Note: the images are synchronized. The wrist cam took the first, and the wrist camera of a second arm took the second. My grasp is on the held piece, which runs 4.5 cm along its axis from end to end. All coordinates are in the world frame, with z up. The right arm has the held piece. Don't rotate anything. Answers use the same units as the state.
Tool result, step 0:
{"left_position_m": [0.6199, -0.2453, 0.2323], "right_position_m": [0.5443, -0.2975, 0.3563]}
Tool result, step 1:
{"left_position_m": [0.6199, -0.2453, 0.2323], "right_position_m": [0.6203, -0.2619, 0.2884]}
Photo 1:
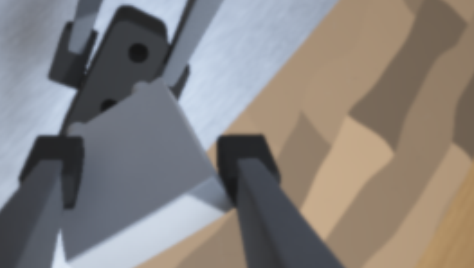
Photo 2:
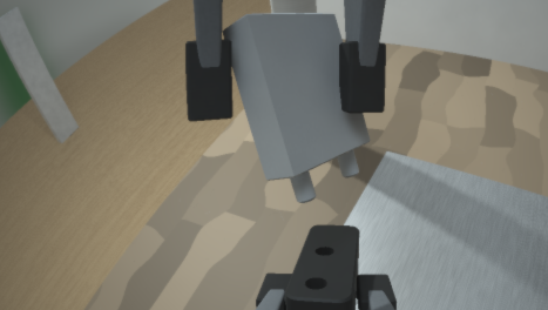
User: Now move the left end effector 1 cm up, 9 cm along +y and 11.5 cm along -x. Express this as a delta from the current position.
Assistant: [-0.1150, 0.0900, 0.0100]
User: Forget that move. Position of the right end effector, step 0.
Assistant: [0.5443, -0.2975, 0.3563]
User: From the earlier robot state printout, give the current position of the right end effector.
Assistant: [0.6203, -0.2619, 0.2884]
